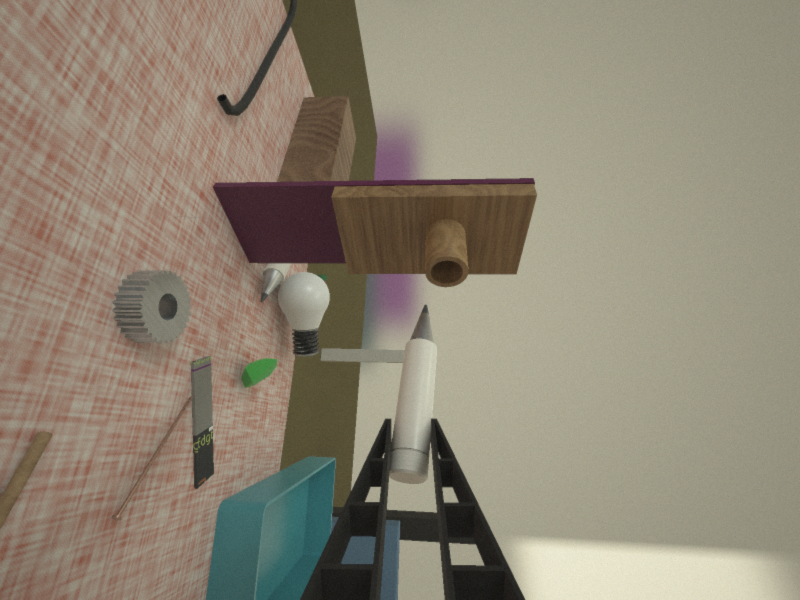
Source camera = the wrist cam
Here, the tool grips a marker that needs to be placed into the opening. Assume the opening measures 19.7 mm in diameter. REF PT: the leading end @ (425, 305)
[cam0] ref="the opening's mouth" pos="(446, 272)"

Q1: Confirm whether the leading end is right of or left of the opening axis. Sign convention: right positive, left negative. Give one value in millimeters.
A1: -13

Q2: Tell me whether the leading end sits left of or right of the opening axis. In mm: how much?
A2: Left, 13 mm

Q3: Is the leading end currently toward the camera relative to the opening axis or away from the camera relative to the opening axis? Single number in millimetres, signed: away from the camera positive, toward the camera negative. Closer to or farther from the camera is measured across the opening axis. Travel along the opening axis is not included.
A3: +17

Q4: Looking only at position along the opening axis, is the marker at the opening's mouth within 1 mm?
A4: No

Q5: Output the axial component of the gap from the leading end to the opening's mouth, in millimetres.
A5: 12 mm

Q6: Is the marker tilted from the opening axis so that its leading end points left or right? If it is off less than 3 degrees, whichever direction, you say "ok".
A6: Right

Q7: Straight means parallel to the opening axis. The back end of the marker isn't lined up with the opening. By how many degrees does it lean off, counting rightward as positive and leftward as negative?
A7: -3.9°

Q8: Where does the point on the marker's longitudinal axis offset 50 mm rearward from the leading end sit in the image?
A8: (418, 375)

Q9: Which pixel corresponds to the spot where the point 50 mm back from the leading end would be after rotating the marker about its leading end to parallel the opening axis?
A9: (424, 375)

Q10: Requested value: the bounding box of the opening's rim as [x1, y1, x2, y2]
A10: [430, 260, 462, 283]

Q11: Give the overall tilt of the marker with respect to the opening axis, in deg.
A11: 3.9 degrees
